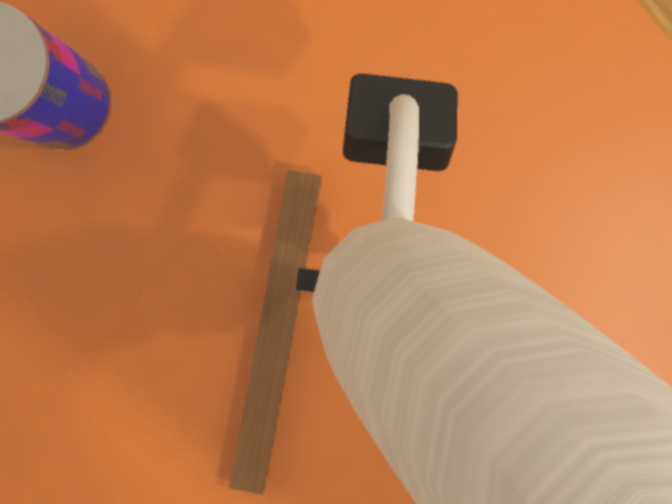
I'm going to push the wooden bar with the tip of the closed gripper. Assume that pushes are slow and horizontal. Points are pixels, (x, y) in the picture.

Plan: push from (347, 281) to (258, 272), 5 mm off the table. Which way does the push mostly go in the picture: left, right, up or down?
left

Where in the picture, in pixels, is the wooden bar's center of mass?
(276, 329)

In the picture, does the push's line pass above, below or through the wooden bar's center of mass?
Above it

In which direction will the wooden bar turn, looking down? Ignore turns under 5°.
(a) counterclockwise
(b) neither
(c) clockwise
a
